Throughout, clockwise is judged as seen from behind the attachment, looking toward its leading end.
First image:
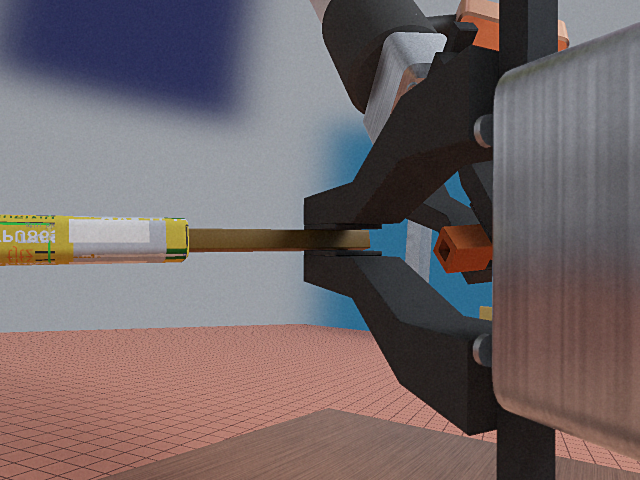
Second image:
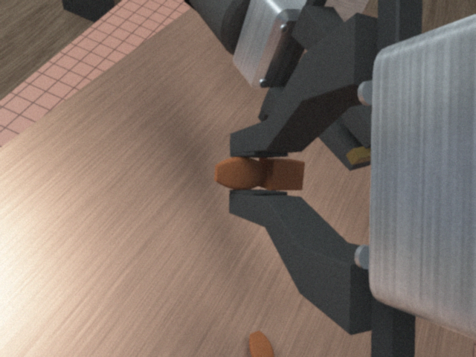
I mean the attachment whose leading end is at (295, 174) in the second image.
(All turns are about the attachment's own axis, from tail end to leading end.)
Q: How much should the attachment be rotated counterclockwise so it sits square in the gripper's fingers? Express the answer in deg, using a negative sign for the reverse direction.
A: +7.4

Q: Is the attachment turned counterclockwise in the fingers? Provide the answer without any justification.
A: no
